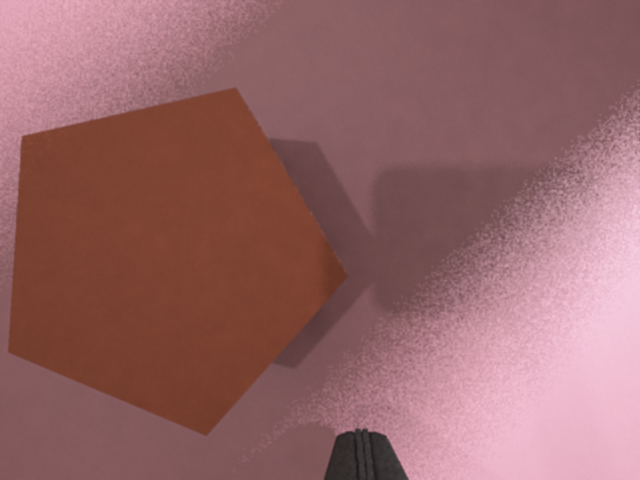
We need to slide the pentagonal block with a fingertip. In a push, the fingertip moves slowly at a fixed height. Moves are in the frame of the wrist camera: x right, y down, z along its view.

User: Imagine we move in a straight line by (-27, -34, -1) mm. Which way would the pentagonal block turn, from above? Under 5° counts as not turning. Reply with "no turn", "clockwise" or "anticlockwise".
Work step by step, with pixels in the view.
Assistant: The push goes from (360, 445) to (247, 305).
In the view, it goes mostly up.
The center of mass is at (199, 251). Projected to the push's height, it's at (205, 249).
The push's line passes through the center of mass.
Pushing up, through the center of mass, slides it with almost no turn.
Answer: no turn

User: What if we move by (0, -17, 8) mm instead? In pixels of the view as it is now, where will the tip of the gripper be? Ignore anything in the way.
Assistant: (357, 363)
